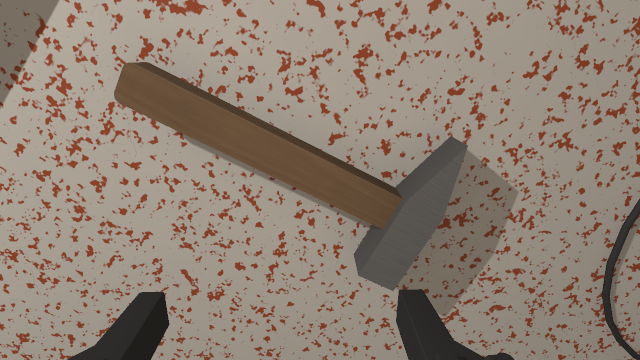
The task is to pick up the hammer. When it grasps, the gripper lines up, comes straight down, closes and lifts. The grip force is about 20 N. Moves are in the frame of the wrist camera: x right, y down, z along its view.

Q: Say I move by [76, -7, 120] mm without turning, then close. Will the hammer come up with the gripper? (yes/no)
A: no

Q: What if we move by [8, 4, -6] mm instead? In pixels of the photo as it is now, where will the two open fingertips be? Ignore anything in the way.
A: [182, 328] and [423, 325]

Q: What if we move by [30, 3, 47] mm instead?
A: [268, 280] and [437, 278]
